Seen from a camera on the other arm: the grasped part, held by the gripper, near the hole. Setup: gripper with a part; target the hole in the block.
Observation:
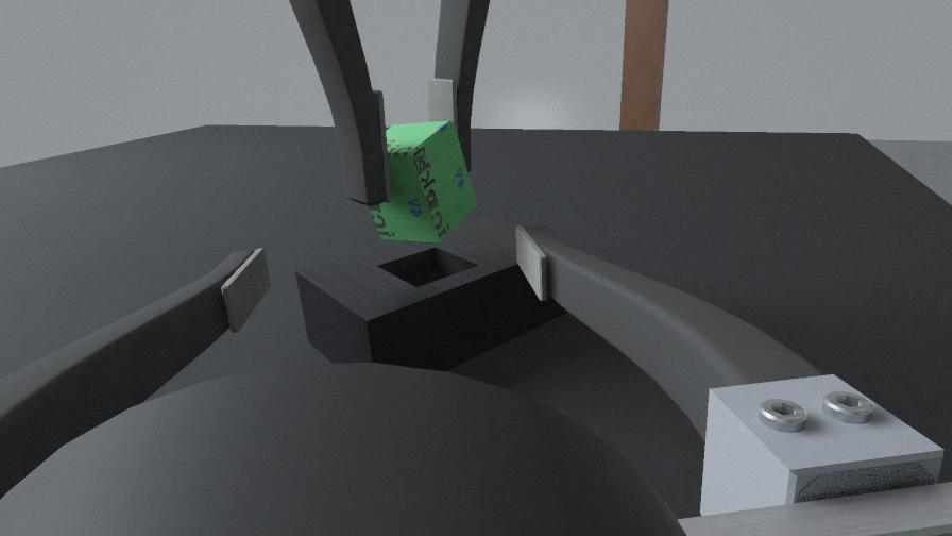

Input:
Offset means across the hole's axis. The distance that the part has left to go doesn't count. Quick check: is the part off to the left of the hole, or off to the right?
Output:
It's off to the right.
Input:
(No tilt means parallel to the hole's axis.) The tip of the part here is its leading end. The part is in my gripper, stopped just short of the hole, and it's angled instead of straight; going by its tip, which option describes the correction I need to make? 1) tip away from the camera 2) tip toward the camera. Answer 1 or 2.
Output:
2
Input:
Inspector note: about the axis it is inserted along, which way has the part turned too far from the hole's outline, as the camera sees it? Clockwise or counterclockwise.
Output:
counterclockwise
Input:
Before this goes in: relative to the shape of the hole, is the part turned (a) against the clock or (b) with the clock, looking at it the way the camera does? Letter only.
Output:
a
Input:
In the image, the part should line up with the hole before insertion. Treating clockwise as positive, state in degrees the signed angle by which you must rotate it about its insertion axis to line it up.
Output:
+20°
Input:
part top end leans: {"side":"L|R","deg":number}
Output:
{"side":"L","deg":13}
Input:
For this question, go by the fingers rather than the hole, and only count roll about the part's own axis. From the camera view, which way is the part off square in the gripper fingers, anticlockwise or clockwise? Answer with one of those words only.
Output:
anticlockwise
